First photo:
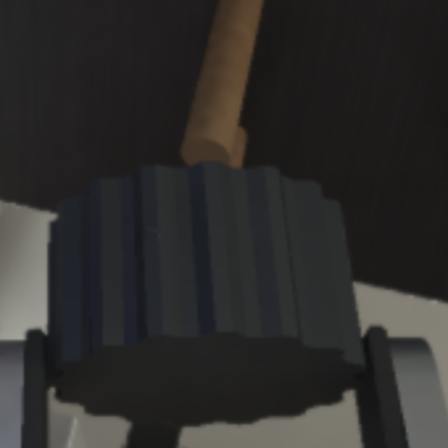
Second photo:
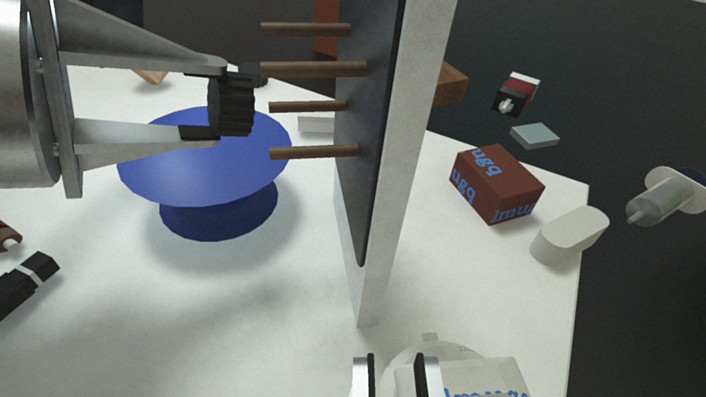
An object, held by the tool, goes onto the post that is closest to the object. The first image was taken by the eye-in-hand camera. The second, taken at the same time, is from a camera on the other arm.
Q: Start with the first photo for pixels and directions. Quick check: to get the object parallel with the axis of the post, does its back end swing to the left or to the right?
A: left

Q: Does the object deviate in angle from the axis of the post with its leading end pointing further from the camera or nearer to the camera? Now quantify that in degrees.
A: nearer, 14 degrees

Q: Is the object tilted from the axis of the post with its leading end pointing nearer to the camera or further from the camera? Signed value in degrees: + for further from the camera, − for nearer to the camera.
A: -14

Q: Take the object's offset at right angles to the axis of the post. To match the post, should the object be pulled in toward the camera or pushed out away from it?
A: Pushed out

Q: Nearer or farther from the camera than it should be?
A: nearer

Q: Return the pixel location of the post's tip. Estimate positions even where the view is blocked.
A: (205, 155)

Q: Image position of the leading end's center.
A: (194, 226)

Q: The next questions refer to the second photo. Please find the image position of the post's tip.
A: (268, 107)

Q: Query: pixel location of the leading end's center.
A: (246, 105)

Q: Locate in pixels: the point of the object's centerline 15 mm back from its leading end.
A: (213, 103)

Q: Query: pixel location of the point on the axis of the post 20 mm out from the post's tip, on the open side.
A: (225, 108)

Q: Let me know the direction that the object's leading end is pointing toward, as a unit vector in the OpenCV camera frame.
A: [0.86, -0.06, 0.51]

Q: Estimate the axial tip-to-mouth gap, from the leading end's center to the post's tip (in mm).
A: 10.4 mm

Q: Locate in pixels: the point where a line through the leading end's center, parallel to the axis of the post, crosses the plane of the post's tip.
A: (268, 105)

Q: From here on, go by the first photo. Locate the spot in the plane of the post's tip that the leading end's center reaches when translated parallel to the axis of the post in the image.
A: (211, 149)

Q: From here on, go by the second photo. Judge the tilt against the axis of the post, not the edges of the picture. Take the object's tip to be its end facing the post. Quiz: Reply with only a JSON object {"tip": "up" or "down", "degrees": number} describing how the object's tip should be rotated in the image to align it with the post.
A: {"tip": "up", "degrees": 5}

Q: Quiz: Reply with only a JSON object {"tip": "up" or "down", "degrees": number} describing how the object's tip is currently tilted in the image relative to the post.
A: {"tip": "down", "degrees": 5}

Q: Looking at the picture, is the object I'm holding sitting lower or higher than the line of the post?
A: higher

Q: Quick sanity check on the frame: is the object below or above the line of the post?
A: Above
